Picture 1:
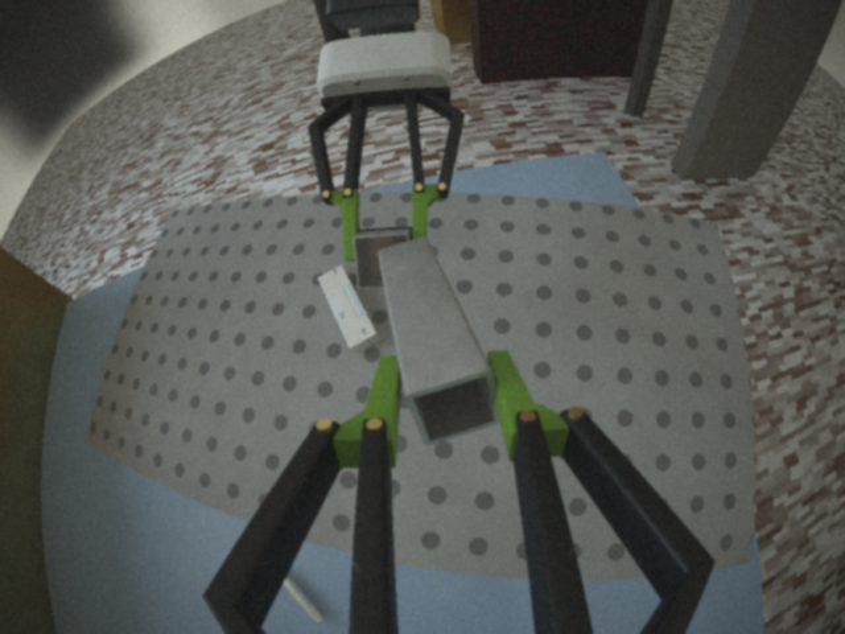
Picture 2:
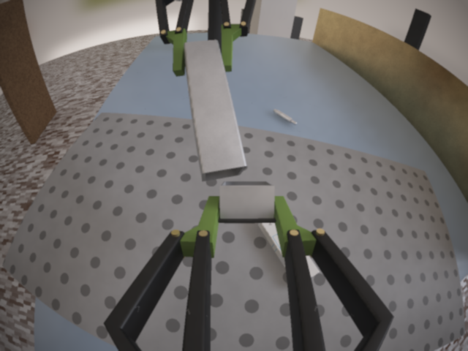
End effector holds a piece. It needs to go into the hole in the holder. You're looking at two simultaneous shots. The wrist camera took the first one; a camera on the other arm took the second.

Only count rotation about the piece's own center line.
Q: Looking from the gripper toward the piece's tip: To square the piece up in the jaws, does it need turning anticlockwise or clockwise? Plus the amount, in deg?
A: Clockwise, 11°

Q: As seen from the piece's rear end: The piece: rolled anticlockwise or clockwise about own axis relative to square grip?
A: Anticlockwise

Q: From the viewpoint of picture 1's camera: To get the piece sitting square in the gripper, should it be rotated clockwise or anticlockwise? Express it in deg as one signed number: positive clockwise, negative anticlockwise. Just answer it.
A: +11
